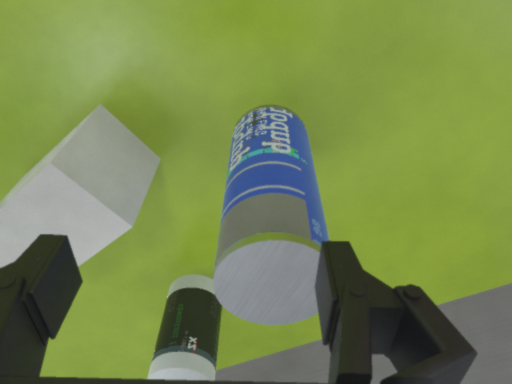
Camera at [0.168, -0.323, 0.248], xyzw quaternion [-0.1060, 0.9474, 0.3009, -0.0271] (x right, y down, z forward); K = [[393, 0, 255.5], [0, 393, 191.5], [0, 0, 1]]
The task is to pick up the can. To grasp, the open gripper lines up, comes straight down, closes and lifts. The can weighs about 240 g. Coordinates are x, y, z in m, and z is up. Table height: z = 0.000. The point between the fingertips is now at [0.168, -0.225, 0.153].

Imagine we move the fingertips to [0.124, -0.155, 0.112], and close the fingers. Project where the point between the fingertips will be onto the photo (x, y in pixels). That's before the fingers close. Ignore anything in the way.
[272, 309]

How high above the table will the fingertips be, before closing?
0.112 m

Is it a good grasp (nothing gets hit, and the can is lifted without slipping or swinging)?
No
